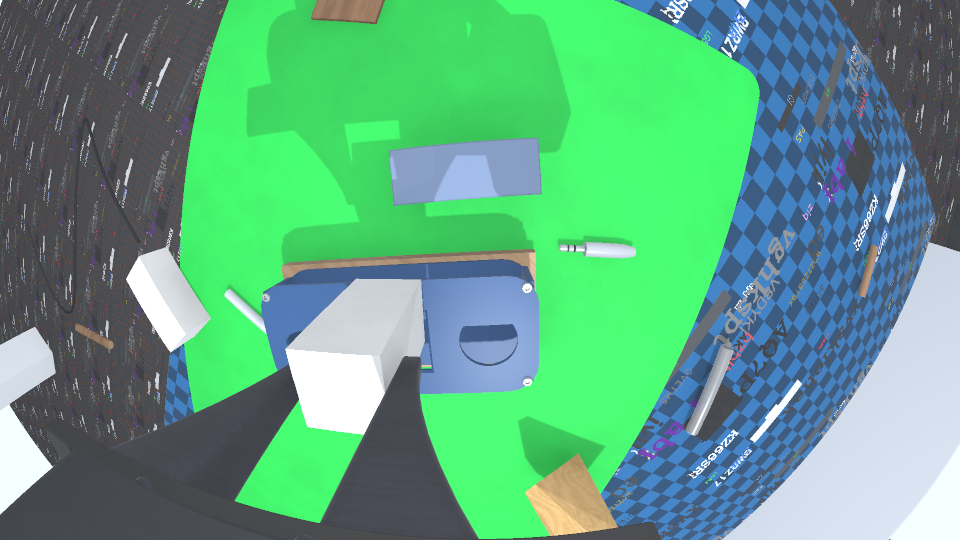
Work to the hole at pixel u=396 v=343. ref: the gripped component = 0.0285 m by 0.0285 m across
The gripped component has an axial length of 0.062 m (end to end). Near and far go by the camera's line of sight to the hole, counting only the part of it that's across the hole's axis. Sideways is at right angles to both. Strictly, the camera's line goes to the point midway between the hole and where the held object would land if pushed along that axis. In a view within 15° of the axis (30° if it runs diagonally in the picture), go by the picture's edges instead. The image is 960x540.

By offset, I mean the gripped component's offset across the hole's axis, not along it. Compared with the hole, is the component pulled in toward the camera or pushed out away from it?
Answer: Pulled in
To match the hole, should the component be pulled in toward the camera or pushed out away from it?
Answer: Pushed out
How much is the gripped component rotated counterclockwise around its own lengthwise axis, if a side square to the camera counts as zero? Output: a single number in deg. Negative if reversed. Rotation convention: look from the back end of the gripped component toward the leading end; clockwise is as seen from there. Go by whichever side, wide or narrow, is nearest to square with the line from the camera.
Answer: 34.1
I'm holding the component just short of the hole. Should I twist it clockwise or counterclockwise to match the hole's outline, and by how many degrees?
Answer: Counterclockwise, 3.0 degrees.
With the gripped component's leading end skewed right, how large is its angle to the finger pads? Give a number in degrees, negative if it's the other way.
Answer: 1.3
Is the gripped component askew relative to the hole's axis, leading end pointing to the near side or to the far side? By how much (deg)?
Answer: Near side, 2.2 degrees
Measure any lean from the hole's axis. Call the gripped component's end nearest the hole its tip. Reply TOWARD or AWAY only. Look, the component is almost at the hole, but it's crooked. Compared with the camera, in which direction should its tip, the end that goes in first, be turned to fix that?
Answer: AWAY
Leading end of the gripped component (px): [390, 310]
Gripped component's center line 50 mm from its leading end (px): [352, 373]
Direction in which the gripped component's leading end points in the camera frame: [0.02, -0.29, 0.96]
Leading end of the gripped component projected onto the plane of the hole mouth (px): [392, 307]
